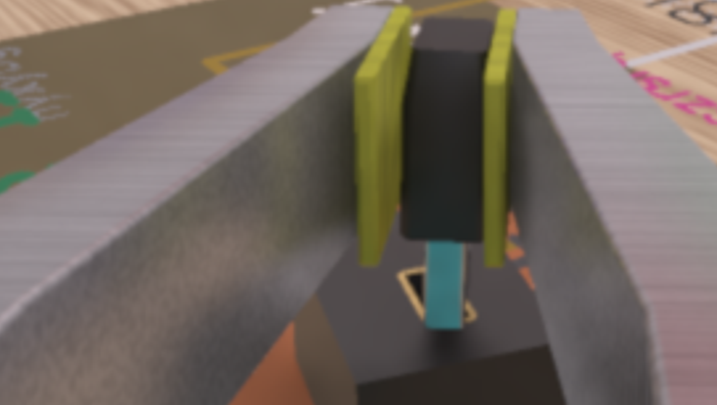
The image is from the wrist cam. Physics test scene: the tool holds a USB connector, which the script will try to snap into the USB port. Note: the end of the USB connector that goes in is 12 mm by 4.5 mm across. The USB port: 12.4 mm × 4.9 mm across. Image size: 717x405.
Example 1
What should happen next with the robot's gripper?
Tilt the USB connector's rear end 6 degrees nearer to the camera, pivoting on its tip. Roll it 22 degrees anticlockwise, as seen from its rear end. Move the USB connector 1 mm to the left and 4 mm further from the camera. Then push it straight in.
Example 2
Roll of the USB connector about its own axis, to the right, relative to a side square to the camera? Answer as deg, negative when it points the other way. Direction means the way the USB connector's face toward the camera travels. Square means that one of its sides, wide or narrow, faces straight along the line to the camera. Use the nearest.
-4
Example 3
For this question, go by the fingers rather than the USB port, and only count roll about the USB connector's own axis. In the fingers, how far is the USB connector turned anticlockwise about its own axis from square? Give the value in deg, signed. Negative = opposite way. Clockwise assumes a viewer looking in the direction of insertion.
0
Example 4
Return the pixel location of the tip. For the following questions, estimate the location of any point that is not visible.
[447, 307]
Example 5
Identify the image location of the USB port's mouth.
[436, 295]
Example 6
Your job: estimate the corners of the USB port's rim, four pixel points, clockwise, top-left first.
[403, 274], [440, 268], [471, 317], [432, 325]
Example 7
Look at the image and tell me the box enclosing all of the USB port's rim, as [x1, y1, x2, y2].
[403, 268, 471, 325]
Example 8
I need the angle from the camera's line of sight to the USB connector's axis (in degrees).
64 degrees
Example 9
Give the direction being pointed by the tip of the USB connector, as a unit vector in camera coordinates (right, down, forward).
[-0.05, 0.96, 0.27]
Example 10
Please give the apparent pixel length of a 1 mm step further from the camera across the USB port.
4.3
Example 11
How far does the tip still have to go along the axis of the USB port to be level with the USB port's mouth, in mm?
1 mm
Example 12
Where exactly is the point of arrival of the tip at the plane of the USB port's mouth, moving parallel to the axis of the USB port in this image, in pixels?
[447, 314]
